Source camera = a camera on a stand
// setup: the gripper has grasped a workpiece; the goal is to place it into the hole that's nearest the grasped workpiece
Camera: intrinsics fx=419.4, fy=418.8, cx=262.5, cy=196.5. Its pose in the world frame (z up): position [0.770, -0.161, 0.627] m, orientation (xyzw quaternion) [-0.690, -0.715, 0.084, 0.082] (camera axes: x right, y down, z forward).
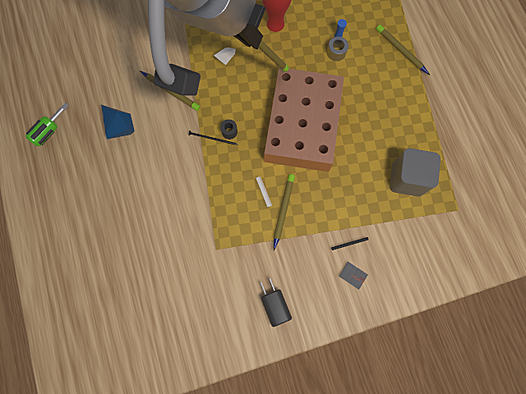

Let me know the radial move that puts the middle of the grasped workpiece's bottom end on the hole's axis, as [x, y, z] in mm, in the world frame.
[11.0, 0.7, 0.0]

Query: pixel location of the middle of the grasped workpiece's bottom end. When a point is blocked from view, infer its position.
[285, 68]

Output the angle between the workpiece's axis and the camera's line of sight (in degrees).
30°

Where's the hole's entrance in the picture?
[286, 76]

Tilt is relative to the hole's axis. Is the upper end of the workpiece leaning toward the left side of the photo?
Yes

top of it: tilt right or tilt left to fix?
right

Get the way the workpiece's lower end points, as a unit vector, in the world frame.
[-0.16, 0.41, -0.90]

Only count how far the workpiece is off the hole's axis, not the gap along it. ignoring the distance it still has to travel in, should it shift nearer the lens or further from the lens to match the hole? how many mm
nearer the lens, 11.0 mm

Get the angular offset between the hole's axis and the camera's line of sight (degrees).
30°

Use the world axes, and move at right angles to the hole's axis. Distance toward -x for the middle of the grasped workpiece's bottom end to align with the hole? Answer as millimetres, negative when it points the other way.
-11.0

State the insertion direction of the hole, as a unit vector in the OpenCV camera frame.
[0.00, 0.23, 0.97]

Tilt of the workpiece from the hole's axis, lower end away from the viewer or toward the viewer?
away

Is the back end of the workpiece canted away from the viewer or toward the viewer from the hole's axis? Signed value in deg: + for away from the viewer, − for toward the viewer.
-12

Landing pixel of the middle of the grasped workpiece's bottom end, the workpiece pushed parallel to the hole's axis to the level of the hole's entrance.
[285, 69]

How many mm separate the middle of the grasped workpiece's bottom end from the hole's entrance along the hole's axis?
Can't tell exactly from this far: probably 0 to 42 mm. A closer look would settle it.

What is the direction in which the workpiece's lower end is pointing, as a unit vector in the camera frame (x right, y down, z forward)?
[0.42, 0.07, 0.91]
